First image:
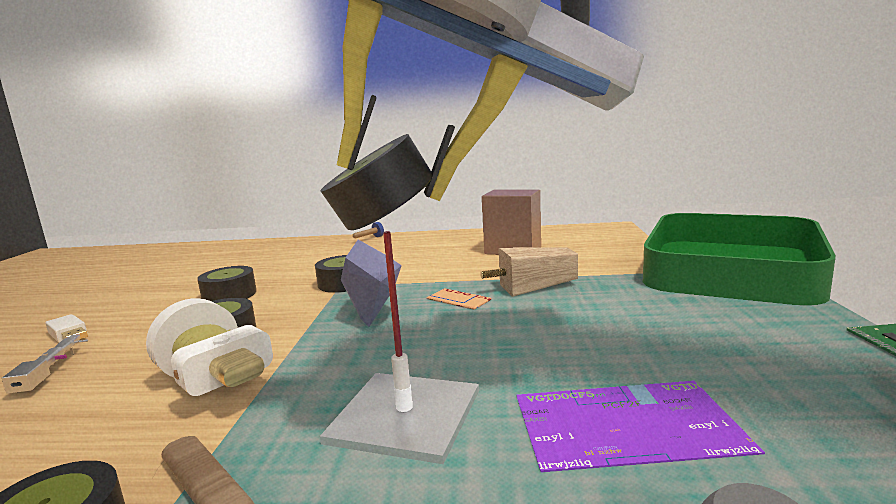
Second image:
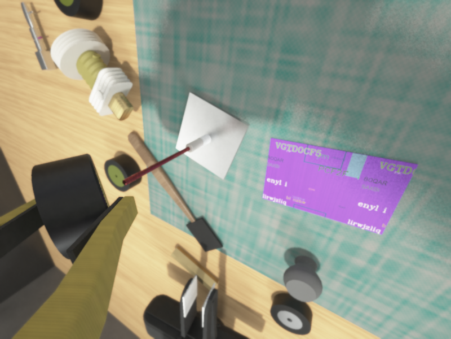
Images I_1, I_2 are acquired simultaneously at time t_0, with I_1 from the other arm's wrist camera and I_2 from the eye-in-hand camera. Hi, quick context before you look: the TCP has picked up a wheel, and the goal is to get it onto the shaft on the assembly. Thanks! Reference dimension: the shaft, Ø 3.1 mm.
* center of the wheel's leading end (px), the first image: (390,202)
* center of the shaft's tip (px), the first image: (386,231)
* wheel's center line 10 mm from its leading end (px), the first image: (376,181)
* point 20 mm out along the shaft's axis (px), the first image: (382,183)
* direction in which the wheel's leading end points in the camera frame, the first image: [0.52, 0.80, 0.30]
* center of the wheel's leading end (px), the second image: (105,195)
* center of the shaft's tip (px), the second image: (123,183)
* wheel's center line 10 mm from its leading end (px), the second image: (80,203)
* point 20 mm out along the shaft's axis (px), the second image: (85,203)
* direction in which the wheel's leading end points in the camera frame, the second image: [0.82, -0.30, 0.49]
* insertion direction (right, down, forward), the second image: [0.46, -0.40, 0.79]
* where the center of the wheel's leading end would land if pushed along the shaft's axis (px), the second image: (127,183)
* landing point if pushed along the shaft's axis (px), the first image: (393,231)

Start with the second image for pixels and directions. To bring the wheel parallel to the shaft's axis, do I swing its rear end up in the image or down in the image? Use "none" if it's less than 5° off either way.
down

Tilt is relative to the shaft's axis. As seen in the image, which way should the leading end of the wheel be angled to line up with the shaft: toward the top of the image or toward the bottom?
top

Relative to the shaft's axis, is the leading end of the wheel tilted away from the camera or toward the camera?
toward

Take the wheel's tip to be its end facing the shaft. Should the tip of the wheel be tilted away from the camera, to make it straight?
Yes

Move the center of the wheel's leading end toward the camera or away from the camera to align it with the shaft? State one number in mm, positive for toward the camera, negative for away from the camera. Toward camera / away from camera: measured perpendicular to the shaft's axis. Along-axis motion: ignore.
-2.4

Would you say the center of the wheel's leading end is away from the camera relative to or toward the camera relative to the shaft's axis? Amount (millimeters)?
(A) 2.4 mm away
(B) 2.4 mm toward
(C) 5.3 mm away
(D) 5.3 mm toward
B

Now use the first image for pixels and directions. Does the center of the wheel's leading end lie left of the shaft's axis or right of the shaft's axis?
right

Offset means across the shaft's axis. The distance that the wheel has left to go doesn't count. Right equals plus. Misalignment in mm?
2.7 mm
